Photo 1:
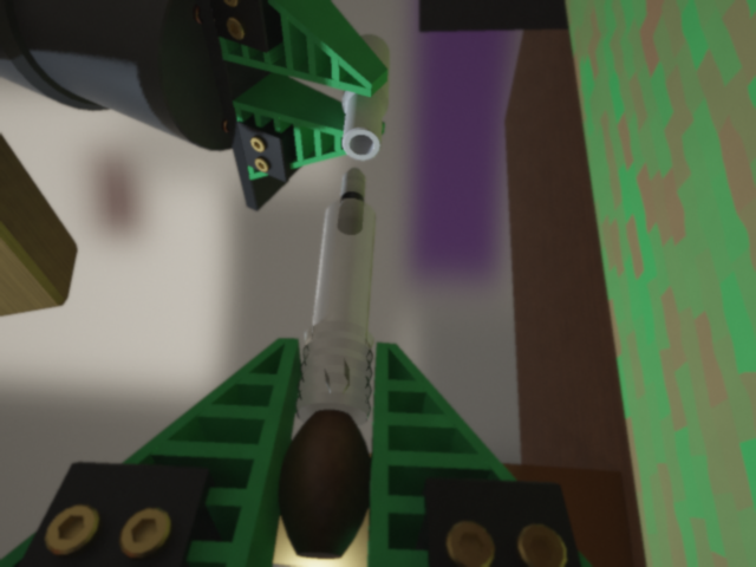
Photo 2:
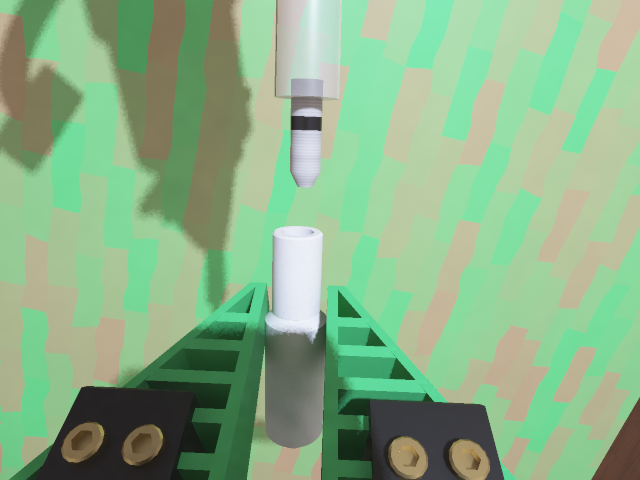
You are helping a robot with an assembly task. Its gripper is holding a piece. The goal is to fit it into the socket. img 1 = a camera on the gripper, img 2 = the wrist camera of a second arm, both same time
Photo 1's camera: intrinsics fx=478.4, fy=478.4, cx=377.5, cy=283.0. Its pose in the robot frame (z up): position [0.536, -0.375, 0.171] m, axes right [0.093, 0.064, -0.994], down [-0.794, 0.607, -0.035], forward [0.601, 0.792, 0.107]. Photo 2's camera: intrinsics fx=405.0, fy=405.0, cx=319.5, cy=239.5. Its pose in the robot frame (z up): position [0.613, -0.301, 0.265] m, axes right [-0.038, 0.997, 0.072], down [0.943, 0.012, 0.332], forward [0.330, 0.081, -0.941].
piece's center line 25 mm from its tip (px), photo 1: (347, 247)
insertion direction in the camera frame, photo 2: [-0.03, 0.96, 0.27]
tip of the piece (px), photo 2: (304, 186)
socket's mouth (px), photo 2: (297, 231)
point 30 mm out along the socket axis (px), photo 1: (354, 229)
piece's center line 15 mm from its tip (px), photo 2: (306, 102)
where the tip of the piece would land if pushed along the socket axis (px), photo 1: (357, 148)
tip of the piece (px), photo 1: (355, 172)
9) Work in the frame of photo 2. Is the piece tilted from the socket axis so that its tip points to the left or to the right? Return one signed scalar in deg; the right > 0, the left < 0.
0
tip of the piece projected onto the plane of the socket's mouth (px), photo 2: (303, 233)
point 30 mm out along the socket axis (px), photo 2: (300, 67)
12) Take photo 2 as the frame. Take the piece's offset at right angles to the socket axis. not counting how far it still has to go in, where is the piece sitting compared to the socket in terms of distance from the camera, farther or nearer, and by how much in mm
nearer, 1.3 mm
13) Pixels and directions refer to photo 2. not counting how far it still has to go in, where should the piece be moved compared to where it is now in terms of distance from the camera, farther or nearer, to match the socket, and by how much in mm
farther, 1.3 mm
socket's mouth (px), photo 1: (361, 145)
